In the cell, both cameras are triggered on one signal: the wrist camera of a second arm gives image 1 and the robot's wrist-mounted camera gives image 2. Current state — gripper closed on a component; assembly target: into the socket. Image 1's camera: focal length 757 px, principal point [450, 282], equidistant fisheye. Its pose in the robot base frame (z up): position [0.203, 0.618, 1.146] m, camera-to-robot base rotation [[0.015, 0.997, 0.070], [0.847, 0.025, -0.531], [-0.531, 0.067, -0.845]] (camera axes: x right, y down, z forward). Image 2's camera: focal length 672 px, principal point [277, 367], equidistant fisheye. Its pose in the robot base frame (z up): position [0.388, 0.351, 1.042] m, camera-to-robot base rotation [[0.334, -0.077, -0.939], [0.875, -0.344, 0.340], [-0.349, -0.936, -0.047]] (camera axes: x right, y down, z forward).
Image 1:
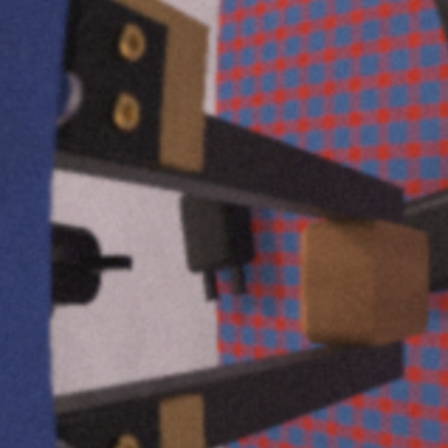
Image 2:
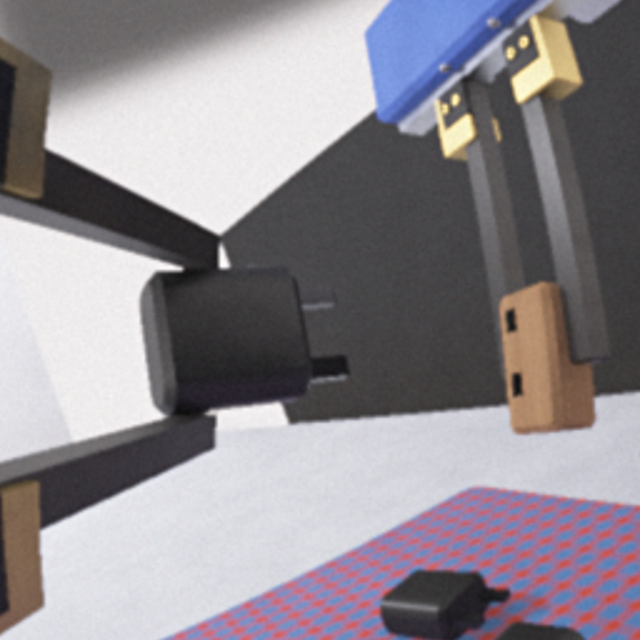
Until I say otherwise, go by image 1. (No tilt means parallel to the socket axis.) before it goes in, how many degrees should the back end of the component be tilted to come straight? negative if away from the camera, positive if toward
+6°

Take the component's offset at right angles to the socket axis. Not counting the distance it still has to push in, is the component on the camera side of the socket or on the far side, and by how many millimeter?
On the camera side, 5.8 mm.

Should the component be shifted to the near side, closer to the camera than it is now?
No

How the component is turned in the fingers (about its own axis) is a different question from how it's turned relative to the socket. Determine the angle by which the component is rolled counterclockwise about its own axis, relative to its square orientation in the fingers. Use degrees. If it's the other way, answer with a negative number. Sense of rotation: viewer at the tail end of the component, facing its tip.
15

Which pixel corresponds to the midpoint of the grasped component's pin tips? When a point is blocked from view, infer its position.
[99, 258]

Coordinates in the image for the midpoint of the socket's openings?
[330, 259]

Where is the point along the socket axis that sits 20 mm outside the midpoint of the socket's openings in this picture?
[255, 260]

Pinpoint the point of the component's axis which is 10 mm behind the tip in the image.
[74, 260]

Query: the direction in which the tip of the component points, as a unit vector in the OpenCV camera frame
[0.95, -0.05, -0.30]

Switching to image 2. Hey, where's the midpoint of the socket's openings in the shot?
[514, 352]

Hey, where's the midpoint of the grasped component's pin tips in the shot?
[339, 330]

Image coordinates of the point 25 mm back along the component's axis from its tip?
[261, 336]

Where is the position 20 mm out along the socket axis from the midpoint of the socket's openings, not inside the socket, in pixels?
[467, 351]

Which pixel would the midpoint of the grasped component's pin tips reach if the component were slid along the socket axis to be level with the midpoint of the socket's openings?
[510, 336]

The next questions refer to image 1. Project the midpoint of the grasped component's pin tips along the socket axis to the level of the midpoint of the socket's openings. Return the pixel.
[321, 254]
